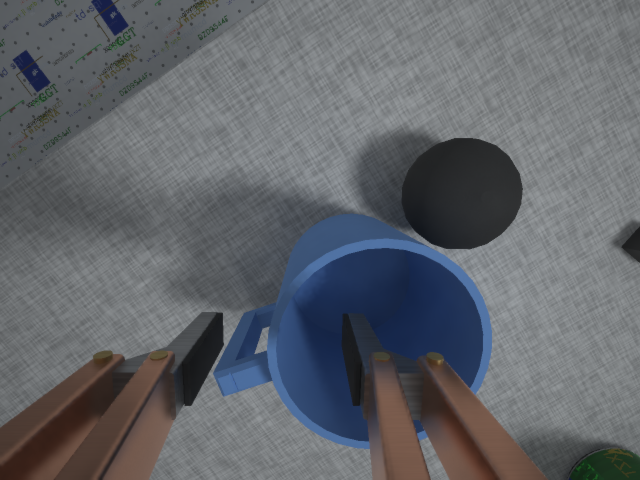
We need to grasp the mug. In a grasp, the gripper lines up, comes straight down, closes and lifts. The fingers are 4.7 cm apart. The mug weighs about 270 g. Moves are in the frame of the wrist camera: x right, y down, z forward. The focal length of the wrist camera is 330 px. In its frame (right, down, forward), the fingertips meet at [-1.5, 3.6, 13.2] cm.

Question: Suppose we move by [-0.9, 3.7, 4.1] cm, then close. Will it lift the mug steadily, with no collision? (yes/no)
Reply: no

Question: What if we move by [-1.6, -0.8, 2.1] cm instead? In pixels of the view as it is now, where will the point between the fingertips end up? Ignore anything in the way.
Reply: [253, 300]

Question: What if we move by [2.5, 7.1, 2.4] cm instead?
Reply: [342, 467]
